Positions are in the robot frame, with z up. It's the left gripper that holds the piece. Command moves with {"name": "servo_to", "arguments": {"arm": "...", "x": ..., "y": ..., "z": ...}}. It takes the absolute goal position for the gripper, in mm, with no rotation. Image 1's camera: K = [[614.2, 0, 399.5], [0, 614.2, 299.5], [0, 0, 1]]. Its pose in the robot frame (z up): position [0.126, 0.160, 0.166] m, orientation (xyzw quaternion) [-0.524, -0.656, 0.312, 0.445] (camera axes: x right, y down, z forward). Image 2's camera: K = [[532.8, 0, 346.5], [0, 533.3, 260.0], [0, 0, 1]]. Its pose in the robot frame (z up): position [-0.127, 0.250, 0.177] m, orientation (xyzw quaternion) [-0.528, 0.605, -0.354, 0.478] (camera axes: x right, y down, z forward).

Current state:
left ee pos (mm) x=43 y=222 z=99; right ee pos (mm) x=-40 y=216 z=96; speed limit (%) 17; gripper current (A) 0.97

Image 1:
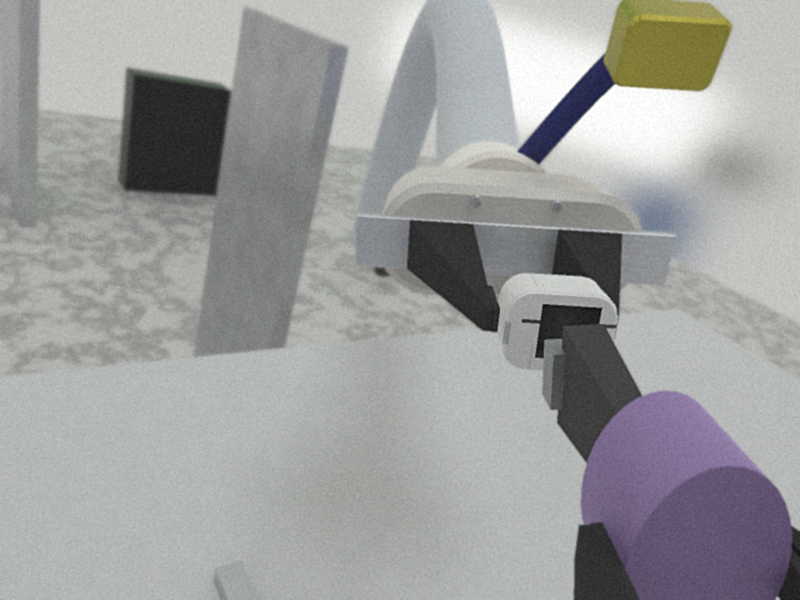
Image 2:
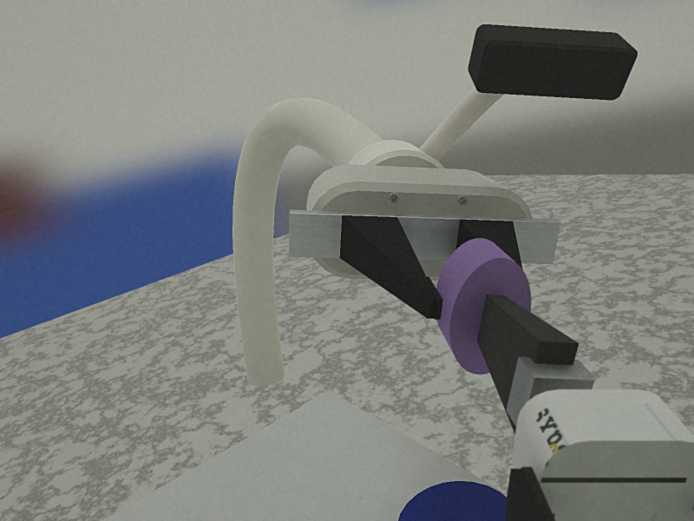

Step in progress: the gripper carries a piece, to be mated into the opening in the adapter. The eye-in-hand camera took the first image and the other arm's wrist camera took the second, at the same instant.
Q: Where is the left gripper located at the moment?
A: x=43 y=222 z=99

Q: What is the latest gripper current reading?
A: 0.97 A

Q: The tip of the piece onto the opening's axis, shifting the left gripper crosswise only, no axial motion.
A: {"name": "servo_to", "arguments": {"arm": "left", "x": 43, "y": 223, "z": 102}}
